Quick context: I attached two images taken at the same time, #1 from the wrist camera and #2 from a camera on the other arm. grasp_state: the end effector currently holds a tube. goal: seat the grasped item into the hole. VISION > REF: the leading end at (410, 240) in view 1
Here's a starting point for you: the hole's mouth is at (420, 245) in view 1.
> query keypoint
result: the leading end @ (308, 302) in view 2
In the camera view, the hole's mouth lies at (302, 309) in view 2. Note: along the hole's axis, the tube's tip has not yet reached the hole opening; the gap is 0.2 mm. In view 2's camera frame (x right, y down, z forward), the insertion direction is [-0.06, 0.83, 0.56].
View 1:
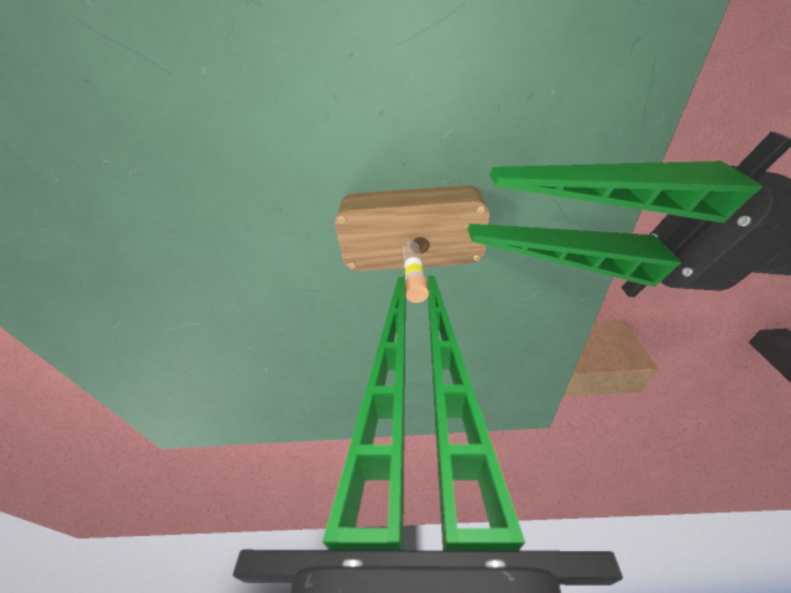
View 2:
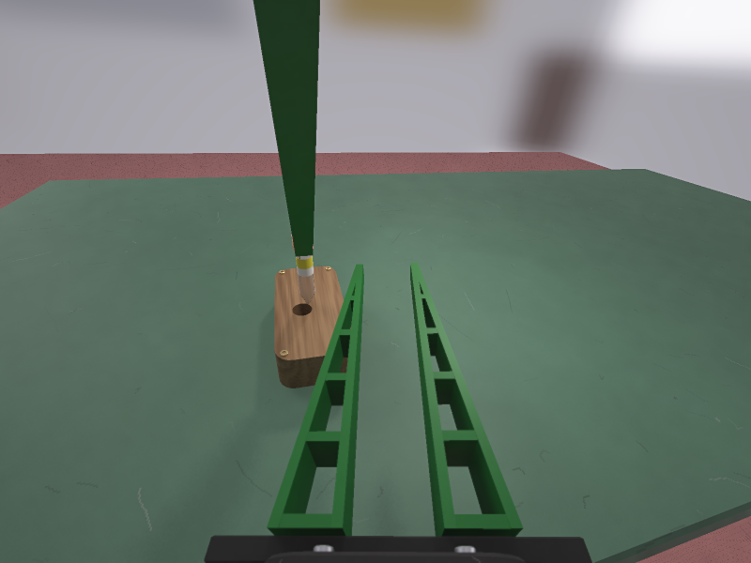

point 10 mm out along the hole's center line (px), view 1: (420, 254)
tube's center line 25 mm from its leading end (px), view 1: (413, 263)
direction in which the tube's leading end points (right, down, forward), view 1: [-0.06, -0.67, 0.74]
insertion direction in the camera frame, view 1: [-0.01, -0.66, 0.75]
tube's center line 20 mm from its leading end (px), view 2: (306, 279)
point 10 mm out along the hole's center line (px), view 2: (301, 297)
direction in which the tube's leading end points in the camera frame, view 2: [-0.05, 0.80, 0.60]
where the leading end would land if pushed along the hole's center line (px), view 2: (308, 302)
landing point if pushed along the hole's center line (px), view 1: (410, 240)
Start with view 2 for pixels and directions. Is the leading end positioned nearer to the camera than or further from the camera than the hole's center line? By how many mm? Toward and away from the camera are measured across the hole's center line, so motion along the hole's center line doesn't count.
further, 6.5 mm
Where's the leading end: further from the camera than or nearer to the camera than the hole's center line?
further
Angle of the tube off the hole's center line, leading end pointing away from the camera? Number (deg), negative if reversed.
3
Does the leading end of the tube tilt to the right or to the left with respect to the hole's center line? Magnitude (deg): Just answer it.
right, 1°
